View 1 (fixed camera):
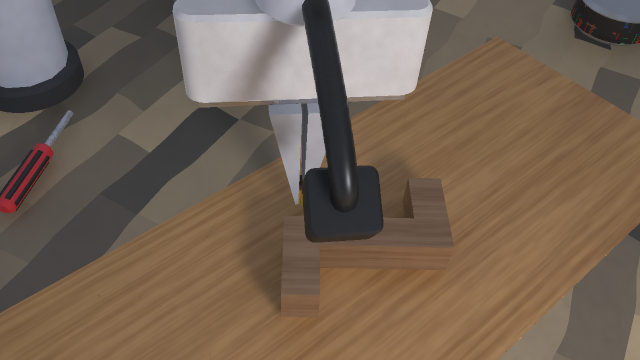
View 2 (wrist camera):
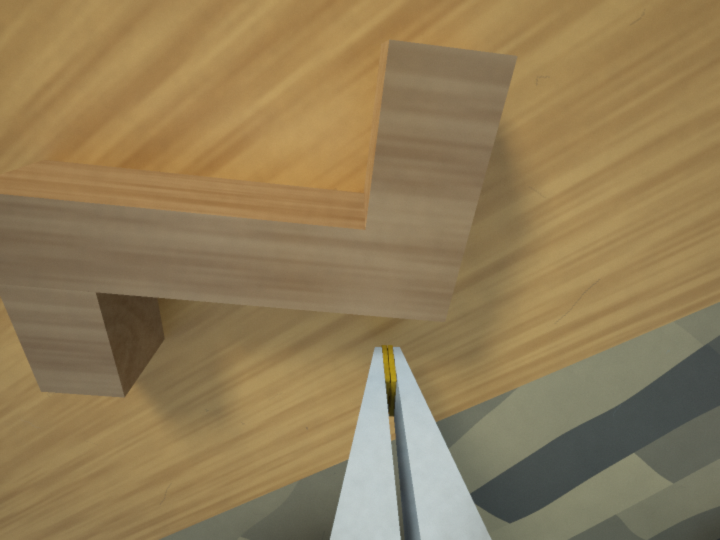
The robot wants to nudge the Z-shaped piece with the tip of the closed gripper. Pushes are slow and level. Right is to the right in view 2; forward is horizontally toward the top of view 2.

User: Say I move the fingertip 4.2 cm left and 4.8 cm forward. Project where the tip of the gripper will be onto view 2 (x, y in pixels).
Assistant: (240, 232)

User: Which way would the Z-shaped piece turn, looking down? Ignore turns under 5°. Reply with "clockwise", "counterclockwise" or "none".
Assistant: counterclockwise
